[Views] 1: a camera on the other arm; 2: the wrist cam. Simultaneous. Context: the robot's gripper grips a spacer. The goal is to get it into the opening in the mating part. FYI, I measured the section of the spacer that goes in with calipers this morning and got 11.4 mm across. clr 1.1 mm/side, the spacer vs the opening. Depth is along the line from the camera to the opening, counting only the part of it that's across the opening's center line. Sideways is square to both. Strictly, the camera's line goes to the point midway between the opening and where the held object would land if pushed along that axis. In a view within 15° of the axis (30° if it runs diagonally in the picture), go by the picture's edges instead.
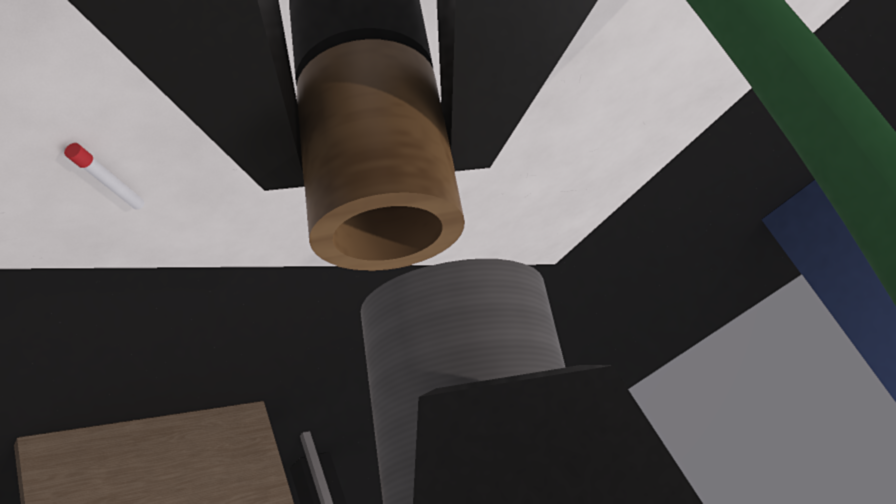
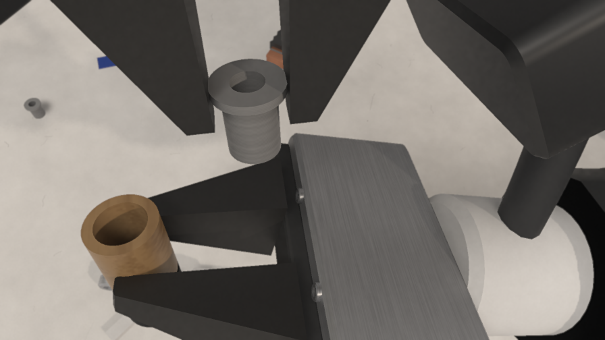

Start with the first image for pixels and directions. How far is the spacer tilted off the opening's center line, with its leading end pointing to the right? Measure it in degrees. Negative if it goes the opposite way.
0

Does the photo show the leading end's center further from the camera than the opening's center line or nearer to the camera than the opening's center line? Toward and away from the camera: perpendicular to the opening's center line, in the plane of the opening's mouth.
nearer

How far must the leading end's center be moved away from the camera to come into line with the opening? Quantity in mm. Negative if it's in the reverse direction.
35.7

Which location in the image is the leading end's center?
[453, 301]

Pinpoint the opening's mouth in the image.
[388, 235]

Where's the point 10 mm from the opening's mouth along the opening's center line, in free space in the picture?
[399, 309]

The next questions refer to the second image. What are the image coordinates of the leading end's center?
[254, 145]

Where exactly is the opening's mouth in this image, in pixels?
[120, 223]

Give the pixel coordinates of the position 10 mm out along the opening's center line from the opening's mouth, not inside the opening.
[108, 198]

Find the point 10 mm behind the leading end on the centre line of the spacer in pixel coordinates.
[250, 109]

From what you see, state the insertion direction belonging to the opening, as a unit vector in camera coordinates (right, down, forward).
[0.01, 0.68, 0.73]

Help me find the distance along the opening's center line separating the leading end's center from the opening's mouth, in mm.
24.8 mm

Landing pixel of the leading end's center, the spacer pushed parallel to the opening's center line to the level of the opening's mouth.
[263, 215]

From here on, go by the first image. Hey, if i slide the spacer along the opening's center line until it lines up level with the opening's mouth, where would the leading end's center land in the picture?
[399, 9]

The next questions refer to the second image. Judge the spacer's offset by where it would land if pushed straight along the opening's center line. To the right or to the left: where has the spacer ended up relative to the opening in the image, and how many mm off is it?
To the right, 34.2 mm

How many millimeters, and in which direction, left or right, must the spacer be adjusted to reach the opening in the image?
34.2 mm, left
